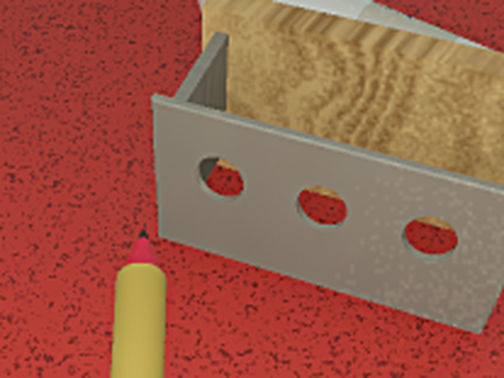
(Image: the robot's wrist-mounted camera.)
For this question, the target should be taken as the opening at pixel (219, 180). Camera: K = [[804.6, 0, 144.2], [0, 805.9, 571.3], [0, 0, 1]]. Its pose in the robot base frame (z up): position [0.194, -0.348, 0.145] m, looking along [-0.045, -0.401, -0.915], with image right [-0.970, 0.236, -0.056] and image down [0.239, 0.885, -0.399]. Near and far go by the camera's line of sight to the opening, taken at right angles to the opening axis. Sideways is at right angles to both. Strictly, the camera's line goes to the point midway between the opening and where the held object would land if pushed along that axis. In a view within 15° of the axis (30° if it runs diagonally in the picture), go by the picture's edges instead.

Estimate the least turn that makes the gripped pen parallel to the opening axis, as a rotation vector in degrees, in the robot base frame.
[2, -1, -23]
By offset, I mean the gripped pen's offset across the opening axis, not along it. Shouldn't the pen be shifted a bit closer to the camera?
No
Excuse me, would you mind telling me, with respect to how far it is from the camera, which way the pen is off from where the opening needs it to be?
Too near the camera
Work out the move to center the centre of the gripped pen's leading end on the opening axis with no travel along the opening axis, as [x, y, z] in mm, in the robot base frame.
[-2.4, 1.9, -11.4]
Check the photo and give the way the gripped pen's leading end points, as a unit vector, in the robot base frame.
[-0.27, -0.96, 0.04]
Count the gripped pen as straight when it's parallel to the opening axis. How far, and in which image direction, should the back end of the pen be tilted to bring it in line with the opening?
22° to the left
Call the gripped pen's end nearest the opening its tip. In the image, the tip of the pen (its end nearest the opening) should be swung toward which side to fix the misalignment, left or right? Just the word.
right
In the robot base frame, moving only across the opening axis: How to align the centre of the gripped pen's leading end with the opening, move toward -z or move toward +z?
-z
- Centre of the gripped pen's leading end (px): (143, 231)
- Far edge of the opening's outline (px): (209, 196)
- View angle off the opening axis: 45°
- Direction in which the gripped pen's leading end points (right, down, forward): [0.03, -0.93, 0.36]
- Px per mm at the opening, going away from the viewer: 3.7
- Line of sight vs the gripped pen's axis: 46°
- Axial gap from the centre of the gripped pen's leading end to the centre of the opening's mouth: 29.5 mm
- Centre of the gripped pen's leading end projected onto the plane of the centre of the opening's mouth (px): (206, 127)
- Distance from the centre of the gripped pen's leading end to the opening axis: 11.8 mm
